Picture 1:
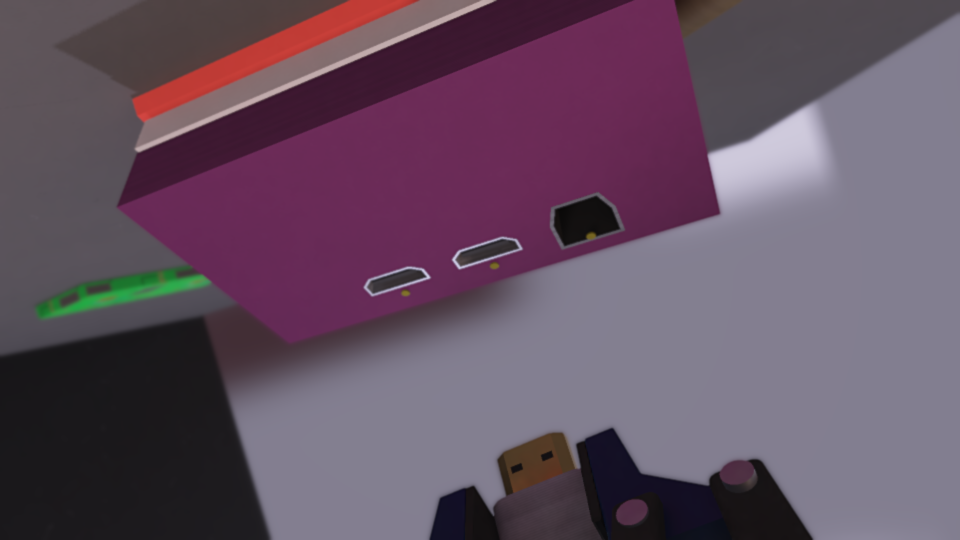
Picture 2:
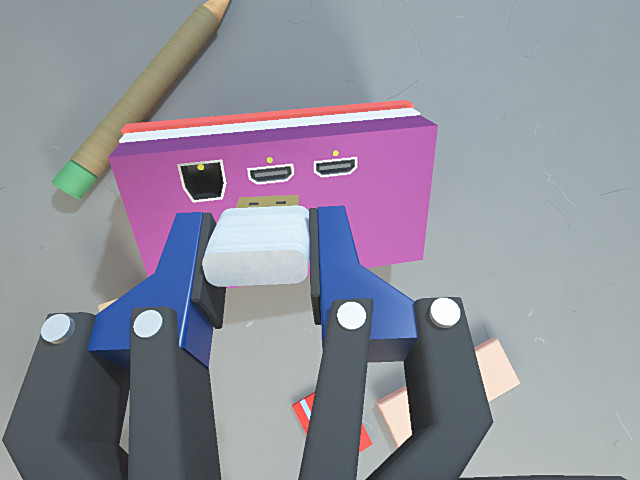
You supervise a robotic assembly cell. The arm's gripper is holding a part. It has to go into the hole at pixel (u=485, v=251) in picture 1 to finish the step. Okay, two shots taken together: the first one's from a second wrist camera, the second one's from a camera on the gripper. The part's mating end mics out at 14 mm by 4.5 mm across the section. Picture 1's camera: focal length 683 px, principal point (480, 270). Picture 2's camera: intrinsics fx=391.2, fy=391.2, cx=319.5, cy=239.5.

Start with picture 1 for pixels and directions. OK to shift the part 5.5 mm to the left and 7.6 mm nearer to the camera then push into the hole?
Not yet. Tilt the part's rear end 10° to the left and 3° further from the camera, pivoting on its tip. Then make that move, and push it straight in.
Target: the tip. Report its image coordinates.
(529, 445)
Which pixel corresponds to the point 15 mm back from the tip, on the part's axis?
(552, 521)
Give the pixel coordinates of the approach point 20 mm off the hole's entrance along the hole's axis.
(491, 327)
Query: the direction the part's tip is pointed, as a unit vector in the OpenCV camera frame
[-0.22, -0.73, 0.65]
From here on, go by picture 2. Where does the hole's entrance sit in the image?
(271, 174)
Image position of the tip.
(270, 204)
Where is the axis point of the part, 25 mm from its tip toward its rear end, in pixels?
(256, 262)
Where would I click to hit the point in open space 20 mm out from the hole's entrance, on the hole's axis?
(276, 198)
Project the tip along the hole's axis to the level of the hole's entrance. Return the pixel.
(260, 149)
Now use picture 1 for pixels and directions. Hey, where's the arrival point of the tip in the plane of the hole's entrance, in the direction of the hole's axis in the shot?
(511, 270)
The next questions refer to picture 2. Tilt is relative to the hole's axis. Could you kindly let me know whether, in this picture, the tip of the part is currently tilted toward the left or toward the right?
The tip is tilted toward the right.
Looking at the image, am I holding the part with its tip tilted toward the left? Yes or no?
No
